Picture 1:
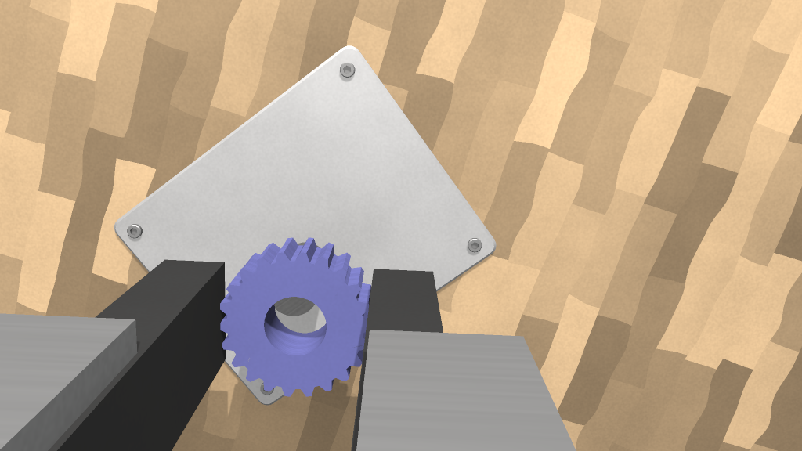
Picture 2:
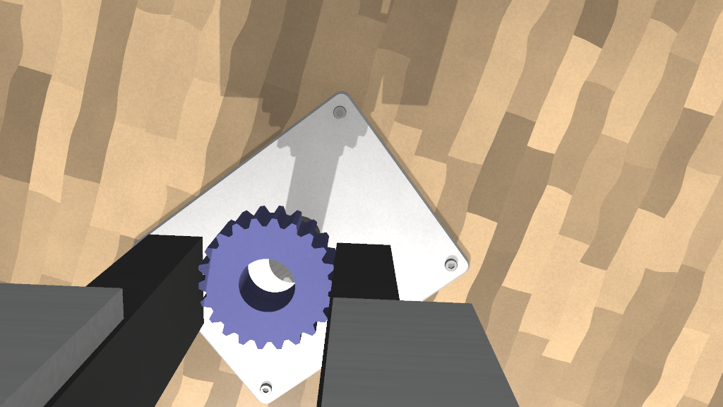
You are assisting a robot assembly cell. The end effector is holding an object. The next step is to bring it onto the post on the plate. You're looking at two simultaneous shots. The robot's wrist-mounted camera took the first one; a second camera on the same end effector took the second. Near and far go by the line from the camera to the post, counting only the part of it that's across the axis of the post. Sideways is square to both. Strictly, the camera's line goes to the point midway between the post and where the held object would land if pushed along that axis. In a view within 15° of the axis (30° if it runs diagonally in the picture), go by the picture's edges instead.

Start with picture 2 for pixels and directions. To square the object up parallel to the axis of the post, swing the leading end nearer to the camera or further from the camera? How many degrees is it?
0°
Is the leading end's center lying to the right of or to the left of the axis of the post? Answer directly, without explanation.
Left
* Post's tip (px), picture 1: [292, 292]
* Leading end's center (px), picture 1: [303, 306]
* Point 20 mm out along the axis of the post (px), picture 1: [278, 321]
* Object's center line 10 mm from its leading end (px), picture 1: [297, 321]
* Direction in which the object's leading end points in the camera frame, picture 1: [0.00, -0.23, 0.97]
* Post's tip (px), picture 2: [291, 261]
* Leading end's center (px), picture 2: [274, 267]
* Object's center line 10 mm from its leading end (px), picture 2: [268, 281]
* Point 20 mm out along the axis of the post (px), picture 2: [282, 287]
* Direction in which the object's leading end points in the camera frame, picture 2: [0.00, -0.24, 0.97]
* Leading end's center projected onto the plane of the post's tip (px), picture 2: [278, 258]
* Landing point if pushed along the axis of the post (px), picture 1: [307, 295]
